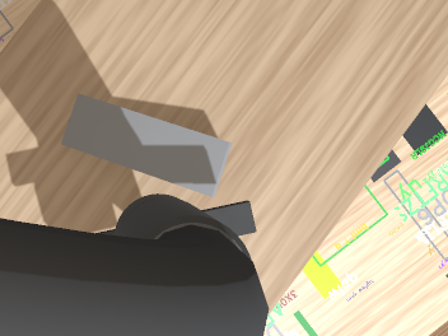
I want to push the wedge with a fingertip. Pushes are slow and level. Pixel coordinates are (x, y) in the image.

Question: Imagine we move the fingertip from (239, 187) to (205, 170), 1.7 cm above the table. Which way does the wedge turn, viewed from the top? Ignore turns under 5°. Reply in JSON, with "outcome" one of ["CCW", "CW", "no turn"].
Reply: {"outcome": "no turn"}
